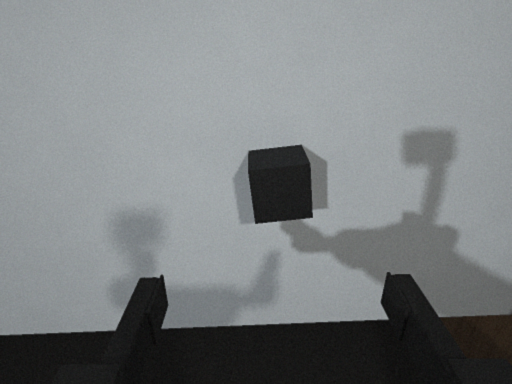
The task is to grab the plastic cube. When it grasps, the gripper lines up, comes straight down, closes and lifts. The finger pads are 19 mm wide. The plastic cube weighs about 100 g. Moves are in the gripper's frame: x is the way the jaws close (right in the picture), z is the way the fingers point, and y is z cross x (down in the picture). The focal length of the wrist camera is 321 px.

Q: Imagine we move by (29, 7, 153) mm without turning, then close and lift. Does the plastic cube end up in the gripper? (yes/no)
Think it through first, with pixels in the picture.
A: Open fingertips: (239, 175) and (351, 174)
Their height above the table: 8 mm
Way in: clear.
The fingers overlap it by 41 mm from their tips.
Width at the pads: 48 mm
Once gripped, the pads press on it head-on.
Weight: about 100 g
Center of mass: (279, 182), 1 mm horizontally from the middle of where it's gripped
The pads can hold that.
Answer: yes

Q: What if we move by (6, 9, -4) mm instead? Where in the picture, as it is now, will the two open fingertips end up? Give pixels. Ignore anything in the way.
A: (179, 311) and (396, 308)

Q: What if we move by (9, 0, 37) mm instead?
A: (196, 244) and (374, 242)

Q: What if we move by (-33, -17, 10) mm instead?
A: (96, 247) and (312, 245)

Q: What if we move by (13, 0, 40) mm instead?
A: (204, 241) and (380, 239)

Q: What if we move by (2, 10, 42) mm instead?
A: (187, 252) and (357, 250)

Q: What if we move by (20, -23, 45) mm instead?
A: (215, 202) and (395, 200)

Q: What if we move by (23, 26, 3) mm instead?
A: (218, 323) and (417, 320)
